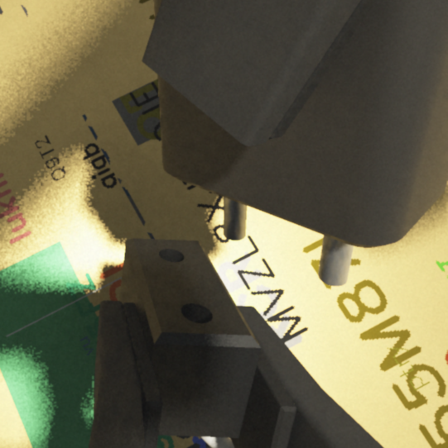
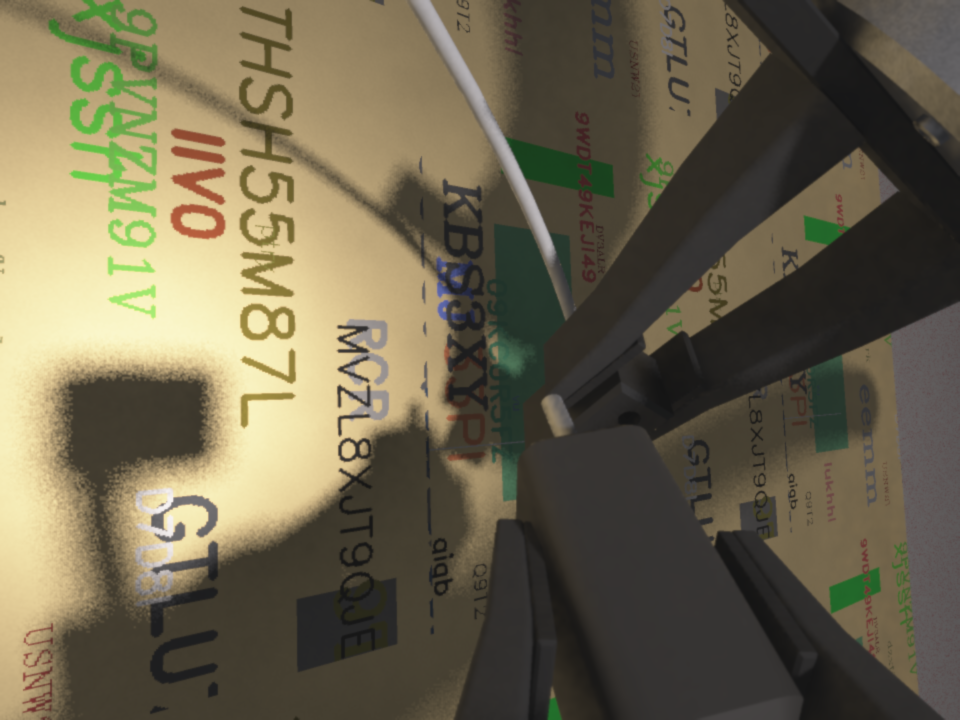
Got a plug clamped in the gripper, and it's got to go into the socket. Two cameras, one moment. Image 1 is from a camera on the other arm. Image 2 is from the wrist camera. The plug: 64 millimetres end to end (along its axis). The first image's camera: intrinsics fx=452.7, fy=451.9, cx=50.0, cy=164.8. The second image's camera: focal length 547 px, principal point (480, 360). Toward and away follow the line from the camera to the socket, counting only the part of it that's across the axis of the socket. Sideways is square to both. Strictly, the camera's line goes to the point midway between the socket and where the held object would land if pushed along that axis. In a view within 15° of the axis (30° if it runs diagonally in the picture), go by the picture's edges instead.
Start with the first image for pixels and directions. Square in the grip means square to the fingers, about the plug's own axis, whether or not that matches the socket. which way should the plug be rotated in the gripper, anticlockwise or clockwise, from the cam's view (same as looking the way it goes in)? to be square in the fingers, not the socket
clockwise
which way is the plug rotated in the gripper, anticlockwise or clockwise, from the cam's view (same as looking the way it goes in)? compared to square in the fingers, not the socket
anticlockwise
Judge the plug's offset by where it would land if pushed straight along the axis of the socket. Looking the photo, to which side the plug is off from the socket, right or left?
Right
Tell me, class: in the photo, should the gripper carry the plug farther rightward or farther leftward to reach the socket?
It should carry it farther leftward.
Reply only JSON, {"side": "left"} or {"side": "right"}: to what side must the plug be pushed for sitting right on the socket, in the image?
{"side": "left"}
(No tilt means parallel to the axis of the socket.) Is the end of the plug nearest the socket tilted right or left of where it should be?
right
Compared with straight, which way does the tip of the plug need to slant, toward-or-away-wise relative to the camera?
Toward the camera
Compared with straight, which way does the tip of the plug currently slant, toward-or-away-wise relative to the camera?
Away from the camera
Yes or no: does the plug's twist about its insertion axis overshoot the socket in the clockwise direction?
No
